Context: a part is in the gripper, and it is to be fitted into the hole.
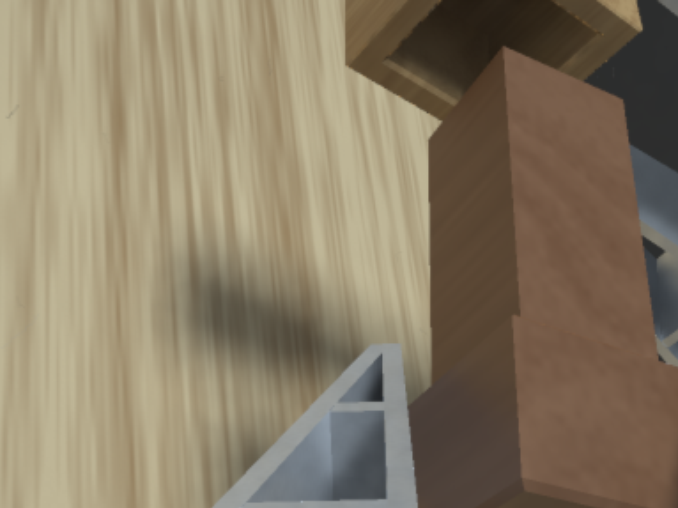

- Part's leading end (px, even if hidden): [522, 115]
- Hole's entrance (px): [492, 49]
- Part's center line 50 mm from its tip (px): [542, 383]
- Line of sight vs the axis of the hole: 40.3 degrees
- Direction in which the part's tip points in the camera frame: [0.00, -0.88, 0.48]
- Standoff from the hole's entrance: 12.0 mm
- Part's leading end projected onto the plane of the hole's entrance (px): [516, 64]

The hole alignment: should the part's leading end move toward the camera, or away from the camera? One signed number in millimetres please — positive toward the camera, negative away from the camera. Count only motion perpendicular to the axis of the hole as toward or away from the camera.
3.9

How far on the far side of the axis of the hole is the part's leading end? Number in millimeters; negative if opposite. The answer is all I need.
3.9

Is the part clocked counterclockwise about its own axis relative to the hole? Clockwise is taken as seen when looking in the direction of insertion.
Yes

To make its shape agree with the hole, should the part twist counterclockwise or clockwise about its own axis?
Clockwise

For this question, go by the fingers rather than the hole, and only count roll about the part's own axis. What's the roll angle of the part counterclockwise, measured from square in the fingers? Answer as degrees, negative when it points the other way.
-27.8

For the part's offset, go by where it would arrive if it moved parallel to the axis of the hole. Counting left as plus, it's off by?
-3.7 mm

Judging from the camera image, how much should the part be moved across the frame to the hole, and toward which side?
3.7 mm toward the left

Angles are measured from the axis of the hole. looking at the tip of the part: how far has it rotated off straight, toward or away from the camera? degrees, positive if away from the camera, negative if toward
-2.3°

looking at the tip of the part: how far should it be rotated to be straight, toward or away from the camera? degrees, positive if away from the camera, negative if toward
+2.3°

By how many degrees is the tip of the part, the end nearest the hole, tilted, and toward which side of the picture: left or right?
2.2° to the right

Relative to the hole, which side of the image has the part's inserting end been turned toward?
Right
